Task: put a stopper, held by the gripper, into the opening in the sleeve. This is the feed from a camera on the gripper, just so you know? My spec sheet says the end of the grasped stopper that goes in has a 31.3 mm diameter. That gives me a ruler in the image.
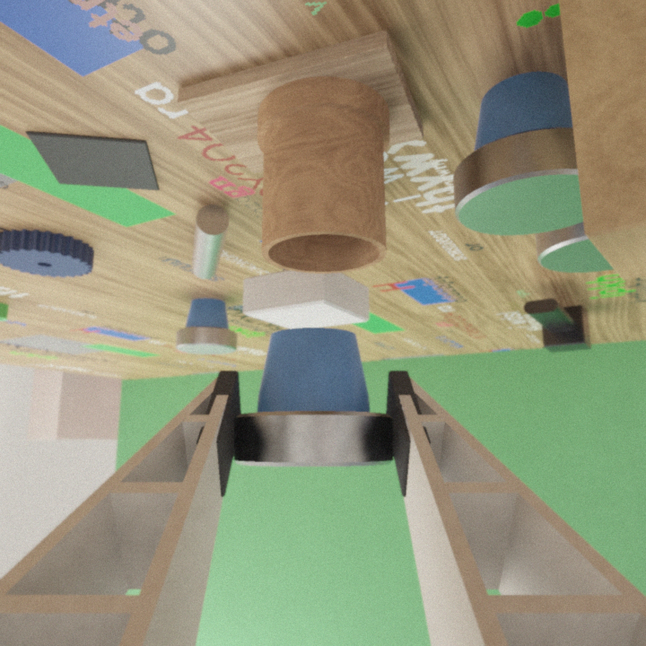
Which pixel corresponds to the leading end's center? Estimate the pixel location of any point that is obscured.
[313, 336]
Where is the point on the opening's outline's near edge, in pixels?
[324, 234]
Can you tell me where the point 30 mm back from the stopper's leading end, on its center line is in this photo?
[313, 441]
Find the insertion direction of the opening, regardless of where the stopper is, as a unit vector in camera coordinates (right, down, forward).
[0.00, -0.98, 0.21]
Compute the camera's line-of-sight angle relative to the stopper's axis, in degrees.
79°
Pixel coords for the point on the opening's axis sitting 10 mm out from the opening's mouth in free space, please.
[324, 288]
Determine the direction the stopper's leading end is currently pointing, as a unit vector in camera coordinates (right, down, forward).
[0.00, -0.98, 0.21]
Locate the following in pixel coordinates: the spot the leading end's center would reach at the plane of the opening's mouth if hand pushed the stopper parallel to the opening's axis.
[313, 260]
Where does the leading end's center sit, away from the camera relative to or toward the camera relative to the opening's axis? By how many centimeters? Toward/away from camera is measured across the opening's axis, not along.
Away, 0.54 cm
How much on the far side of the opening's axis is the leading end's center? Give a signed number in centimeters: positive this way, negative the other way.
+0.54
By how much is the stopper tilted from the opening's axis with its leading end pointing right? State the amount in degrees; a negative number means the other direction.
0
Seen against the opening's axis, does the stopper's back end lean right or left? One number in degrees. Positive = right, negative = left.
0
